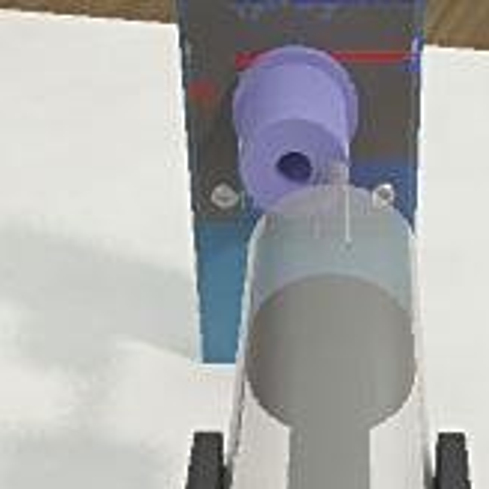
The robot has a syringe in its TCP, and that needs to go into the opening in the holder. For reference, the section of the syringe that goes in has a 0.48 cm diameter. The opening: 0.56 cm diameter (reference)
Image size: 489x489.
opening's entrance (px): [294, 168]
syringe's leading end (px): [334, 171]
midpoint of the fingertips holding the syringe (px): [329, 483]
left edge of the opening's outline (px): [275, 169]
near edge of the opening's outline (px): [293, 151]
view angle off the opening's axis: 24°
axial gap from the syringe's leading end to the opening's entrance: 0 mm
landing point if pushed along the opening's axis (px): [334, 170]
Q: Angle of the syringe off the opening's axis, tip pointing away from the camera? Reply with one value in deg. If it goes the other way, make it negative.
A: -5
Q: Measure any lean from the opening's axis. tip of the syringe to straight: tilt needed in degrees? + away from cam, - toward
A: +5°
